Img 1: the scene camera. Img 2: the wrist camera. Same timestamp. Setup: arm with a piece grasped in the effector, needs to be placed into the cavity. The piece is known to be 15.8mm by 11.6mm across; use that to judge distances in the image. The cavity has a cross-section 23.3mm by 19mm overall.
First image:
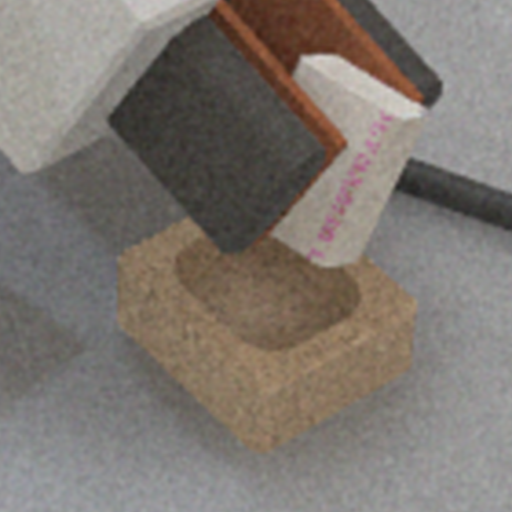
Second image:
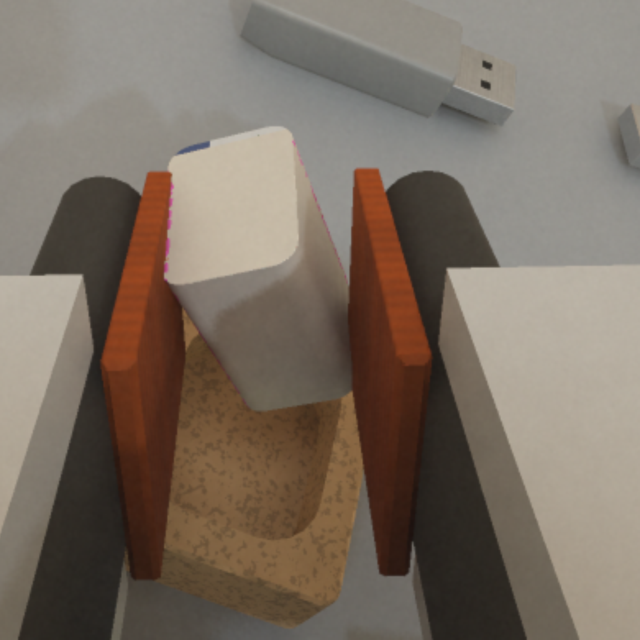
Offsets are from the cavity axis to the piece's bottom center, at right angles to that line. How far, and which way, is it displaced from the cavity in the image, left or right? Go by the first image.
3 mm right

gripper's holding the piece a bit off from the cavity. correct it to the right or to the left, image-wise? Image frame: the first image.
to the left

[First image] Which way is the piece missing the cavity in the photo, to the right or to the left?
It's missing it to the right.

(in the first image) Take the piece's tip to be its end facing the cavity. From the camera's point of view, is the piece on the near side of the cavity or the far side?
The near side.

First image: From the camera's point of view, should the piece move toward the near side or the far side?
Toward the far side.

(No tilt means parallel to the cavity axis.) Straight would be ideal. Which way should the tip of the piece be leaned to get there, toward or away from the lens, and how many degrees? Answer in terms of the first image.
Away from the lens, 27°

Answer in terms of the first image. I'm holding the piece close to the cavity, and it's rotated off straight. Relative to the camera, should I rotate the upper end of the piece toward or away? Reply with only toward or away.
toward

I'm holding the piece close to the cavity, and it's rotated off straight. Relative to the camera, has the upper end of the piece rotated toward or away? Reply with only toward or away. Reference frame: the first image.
away

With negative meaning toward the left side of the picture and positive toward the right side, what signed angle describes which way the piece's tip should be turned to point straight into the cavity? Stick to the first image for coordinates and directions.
+22°
